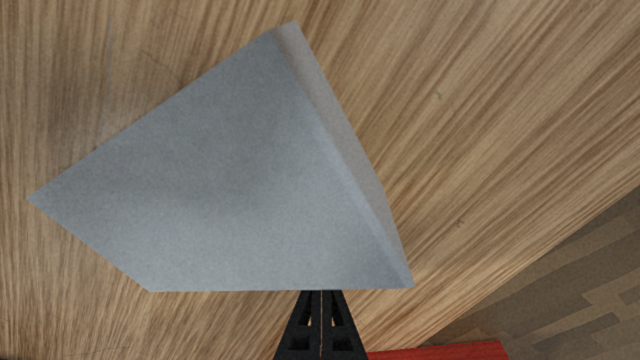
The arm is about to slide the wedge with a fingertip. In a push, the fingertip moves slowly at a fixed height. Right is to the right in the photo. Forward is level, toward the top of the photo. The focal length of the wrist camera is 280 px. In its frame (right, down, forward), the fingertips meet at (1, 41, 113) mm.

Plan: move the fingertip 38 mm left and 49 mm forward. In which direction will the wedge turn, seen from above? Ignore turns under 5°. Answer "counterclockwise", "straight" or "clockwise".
clockwise
